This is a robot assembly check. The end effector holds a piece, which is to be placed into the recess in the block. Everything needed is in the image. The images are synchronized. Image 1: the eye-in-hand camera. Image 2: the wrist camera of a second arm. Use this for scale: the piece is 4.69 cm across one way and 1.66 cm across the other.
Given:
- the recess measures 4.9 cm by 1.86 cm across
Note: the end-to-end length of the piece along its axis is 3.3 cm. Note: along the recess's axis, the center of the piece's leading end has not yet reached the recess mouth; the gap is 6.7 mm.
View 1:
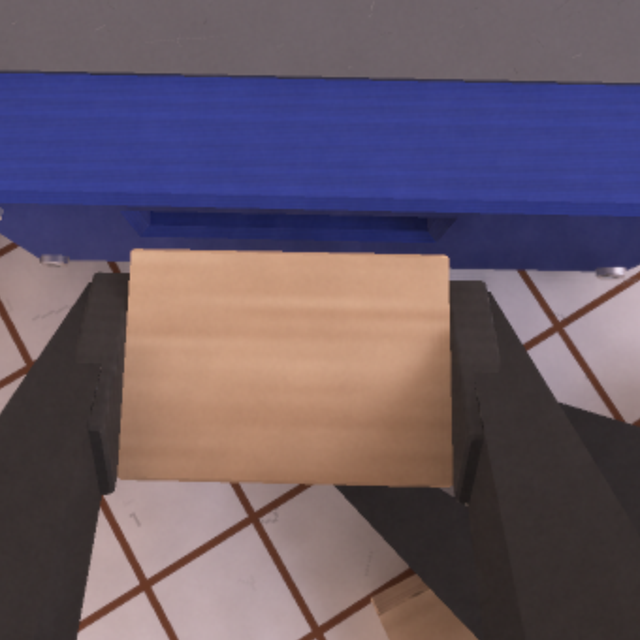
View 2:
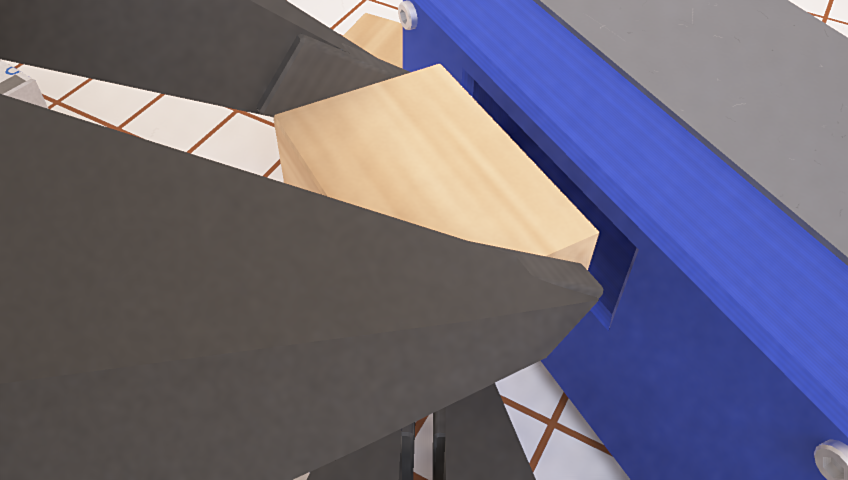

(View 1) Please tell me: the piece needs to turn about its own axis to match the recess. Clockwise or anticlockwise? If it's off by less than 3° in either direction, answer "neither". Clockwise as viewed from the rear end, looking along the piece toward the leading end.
neither
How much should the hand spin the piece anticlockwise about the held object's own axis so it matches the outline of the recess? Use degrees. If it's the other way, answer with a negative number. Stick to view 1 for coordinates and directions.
0
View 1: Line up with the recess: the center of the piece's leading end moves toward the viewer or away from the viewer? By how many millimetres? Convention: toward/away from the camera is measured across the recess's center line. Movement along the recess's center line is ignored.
8.1 mm away
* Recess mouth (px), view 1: (288, 227)
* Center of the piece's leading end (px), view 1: (289, 260)
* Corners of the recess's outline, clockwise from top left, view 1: (131, 213), (444, 219), (427, 241), (148, 235)
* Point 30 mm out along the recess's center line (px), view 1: (283, 413)
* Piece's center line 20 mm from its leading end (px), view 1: (286, 391)
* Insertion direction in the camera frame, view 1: [0.02, -0.97, 0.24]
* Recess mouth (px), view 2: (531, 193)
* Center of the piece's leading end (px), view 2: (507, 174)
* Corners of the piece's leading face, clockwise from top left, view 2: (442, 66), (598, 231), (579, 295), (439, 132)
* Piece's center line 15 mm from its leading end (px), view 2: (431, 203)
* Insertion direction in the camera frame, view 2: [0.87, -0.35, 0.33]
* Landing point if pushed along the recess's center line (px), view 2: (539, 162)
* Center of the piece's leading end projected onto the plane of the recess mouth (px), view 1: (290, 218)
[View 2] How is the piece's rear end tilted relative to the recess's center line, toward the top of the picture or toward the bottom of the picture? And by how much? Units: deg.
0°
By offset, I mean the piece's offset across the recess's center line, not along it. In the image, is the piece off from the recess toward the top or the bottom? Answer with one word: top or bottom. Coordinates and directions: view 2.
top
